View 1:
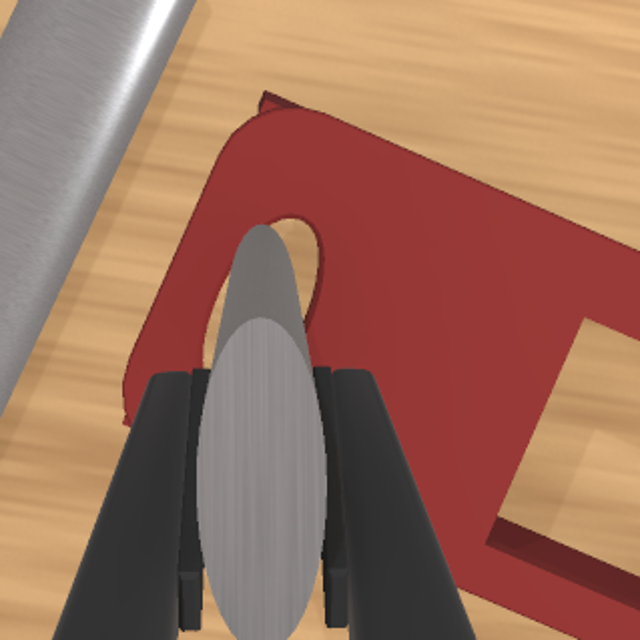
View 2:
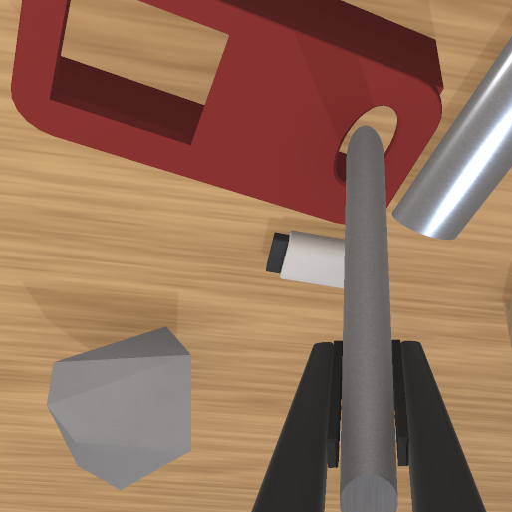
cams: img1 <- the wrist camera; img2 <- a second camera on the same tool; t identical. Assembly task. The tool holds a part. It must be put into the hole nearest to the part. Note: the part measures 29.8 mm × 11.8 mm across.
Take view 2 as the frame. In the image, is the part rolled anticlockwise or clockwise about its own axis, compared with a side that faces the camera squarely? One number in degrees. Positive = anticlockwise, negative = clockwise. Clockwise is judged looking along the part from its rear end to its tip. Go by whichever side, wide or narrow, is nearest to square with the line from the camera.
0

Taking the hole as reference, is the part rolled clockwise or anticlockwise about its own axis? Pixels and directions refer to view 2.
Anticlockwise

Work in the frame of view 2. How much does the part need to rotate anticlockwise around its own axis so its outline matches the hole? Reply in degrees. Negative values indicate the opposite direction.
-24

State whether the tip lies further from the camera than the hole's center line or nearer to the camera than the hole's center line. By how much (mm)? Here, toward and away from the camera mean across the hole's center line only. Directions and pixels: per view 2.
Further, 1 mm

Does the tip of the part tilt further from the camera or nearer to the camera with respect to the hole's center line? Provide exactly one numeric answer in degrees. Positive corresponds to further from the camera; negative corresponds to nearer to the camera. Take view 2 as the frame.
-4

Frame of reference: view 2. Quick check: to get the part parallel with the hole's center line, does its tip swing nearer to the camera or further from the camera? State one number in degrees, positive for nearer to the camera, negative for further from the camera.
-4
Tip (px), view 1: (262, 316)
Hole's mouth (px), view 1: (260, 312)
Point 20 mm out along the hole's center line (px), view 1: (260, 340)
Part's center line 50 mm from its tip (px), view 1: (262, 376)
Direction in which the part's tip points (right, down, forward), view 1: [-0.03, 0.06, 1.00]
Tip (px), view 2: (365, 162)
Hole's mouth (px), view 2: (366, 148)
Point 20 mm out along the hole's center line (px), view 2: (366, 190)
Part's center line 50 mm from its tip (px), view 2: (366, 297)
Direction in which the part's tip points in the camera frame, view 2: [-0.03, -0.70, 0.71]
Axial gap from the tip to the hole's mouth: 6 mm
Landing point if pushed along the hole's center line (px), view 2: (365, 149)
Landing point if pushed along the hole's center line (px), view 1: (262, 308)

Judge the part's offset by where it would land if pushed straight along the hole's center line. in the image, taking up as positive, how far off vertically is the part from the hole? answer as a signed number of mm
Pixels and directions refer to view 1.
+1 mm
